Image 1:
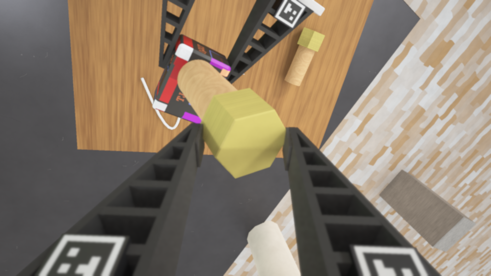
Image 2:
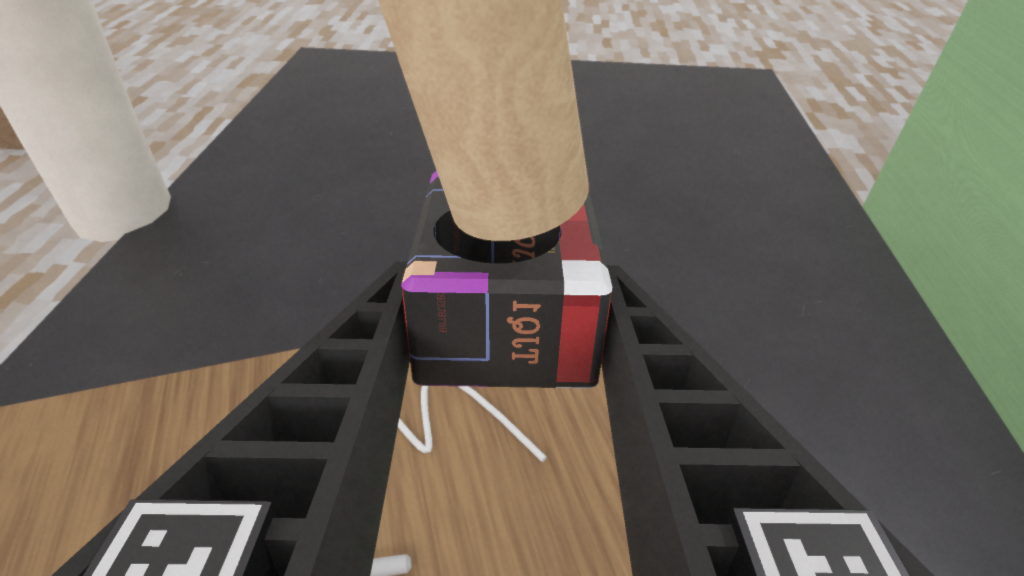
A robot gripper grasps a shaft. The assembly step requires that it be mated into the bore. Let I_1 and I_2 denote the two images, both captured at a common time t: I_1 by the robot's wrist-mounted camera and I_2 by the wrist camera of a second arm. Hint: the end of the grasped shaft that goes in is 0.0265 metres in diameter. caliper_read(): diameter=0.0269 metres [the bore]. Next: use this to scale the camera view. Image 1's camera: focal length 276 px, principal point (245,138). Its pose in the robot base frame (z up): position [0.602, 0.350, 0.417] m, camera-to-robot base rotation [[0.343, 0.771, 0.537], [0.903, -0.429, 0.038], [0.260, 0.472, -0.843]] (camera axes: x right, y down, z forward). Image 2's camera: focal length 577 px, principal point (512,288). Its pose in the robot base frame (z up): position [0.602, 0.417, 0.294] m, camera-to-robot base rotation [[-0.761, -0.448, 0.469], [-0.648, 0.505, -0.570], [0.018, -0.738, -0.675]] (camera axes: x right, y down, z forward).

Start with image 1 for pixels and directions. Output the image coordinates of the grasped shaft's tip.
(196,79)
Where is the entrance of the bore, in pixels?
(197,83)
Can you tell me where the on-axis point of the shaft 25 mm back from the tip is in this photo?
(210,94)
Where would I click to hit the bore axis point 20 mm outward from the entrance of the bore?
(199,95)
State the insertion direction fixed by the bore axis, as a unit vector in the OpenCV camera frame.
[-0.20, -0.57, 0.80]
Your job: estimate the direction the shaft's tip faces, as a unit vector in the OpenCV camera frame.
[-0.45, -0.53, 0.72]
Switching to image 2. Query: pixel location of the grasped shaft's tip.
(519,196)
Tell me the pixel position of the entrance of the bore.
(497,229)
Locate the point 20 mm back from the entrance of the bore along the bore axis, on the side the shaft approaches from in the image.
(498,136)
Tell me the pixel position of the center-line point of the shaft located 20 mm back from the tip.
(495,97)
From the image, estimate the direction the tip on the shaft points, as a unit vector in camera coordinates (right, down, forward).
[0.21, 0.72, 0.66]
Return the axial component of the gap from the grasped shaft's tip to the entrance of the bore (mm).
10.8 mm
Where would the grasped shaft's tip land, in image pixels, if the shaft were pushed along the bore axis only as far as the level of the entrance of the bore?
(517,245)
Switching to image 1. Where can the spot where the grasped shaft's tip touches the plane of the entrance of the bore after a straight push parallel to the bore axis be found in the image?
(196,72)
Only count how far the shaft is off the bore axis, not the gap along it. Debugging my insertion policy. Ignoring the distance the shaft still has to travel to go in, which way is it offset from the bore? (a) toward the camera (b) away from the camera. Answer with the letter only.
a
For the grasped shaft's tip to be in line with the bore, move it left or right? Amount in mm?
right, 0.1 mm
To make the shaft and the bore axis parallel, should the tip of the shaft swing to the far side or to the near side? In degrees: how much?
far side, 1°
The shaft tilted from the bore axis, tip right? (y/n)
no
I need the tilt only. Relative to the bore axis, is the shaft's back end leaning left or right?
right
